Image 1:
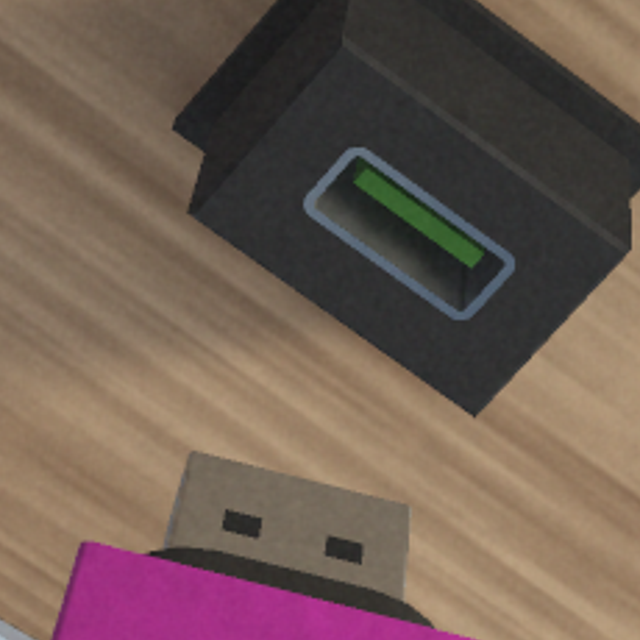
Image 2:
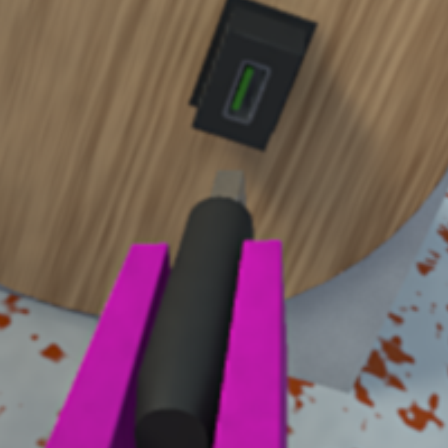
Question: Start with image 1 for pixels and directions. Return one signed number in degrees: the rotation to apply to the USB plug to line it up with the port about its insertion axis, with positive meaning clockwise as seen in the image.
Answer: 22

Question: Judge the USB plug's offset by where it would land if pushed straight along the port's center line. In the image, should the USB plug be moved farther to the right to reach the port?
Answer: Yes

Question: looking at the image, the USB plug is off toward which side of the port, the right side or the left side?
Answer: the left side
